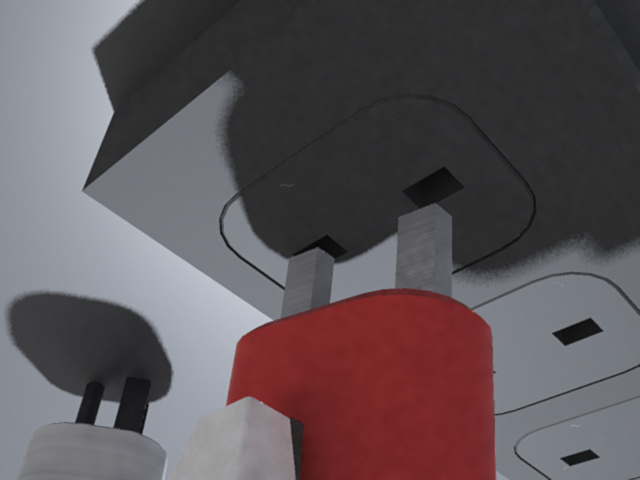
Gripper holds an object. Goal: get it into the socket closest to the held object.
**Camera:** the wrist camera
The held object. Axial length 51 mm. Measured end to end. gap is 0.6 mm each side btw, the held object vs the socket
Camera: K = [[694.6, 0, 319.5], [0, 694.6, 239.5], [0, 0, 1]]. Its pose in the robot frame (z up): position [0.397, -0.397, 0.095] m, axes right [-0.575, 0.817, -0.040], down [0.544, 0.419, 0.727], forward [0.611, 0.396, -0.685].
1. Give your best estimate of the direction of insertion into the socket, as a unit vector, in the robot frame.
[0.00, 0.00, -1.00]
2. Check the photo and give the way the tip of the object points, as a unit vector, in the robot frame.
[-0.21, -0.07, -0.97]
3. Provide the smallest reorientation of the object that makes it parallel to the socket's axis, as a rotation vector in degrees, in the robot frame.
[4, -12, 0]
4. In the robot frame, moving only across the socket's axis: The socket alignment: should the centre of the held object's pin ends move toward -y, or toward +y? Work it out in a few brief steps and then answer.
Move to the right ≈ 1.3 mm, along [-0.62, 0.78, 0.00]
Move away from the viewer ≈ 0.1 mm, along [0.78, 0.62, 0.00]
y: 1.3 × 0.78 + 0.1 × 0.62 = 1.1 mm
=> +y
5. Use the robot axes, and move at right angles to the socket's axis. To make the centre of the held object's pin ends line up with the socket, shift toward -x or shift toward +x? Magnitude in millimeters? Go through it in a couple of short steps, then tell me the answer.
Move to the right ≈ 1.3 mm, along [-0.62, 0.78, 0.00]
Move away from the viewer ≈ 0.1 mm, along [0.78, 0.62, 0.00]
x: 1.3 × -0.62 + 0.1 × 0.78 = -0.7 mm
=> 0.7 mm -x
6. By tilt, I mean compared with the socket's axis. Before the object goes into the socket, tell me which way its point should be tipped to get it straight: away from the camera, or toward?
Away
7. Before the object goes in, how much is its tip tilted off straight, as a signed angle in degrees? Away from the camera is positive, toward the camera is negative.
-12°
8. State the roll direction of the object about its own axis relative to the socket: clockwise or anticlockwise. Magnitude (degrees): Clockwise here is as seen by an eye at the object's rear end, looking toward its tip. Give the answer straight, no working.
0°
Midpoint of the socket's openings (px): (373, 222)
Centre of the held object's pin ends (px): (364, 236)
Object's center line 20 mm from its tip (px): (354, 361)
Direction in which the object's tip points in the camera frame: [0.10, -0.85, 0.51]
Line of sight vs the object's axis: 59°
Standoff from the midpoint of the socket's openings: 2.9 mm
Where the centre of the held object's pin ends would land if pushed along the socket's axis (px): (364, 222)
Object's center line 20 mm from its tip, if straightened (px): (365, 346)
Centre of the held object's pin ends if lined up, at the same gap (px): (373, 236)
